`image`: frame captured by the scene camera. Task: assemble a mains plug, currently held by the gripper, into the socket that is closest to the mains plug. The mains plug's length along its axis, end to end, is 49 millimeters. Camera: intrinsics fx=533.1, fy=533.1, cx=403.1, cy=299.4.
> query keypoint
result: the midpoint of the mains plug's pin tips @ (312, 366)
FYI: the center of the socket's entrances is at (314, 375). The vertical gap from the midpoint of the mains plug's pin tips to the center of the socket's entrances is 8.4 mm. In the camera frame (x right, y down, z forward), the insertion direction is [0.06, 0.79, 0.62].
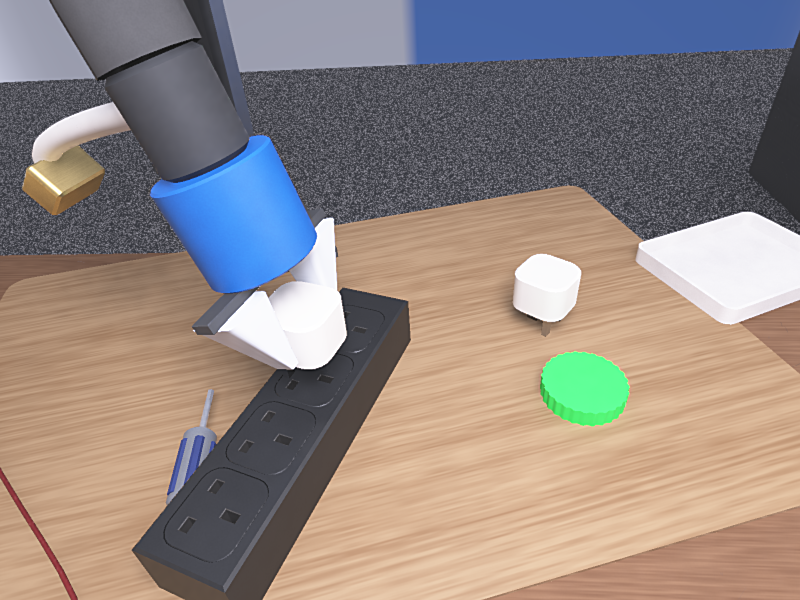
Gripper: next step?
It's lined up and straight, so push it straight in.
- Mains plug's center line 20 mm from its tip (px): (306, 341)
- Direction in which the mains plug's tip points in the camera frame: [0.06, 0.79, 0.62]
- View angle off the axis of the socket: 45.5 degrees
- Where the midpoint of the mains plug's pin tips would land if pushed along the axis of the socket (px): (314, 375)
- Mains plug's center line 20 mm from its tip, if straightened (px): (306, 341)
